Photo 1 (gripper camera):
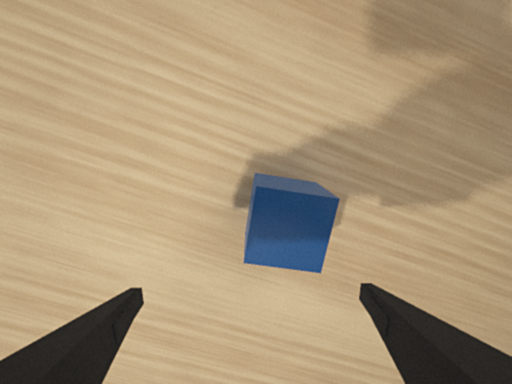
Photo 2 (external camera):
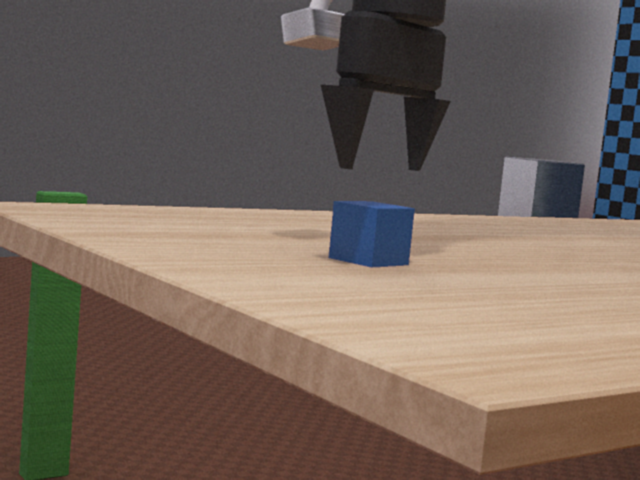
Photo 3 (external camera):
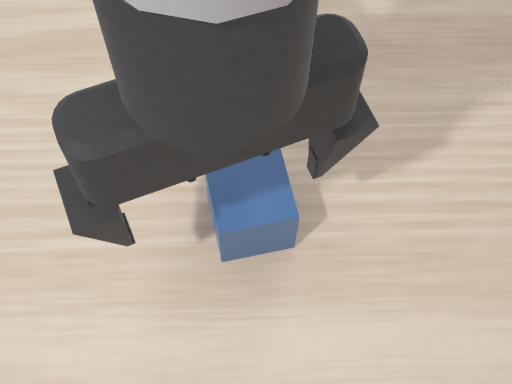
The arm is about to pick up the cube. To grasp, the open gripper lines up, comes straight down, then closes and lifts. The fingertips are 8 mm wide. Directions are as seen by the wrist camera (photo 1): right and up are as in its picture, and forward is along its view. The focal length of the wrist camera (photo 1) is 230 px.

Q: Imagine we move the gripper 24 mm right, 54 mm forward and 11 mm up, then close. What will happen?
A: It's held firmly, and lifts cleanly.
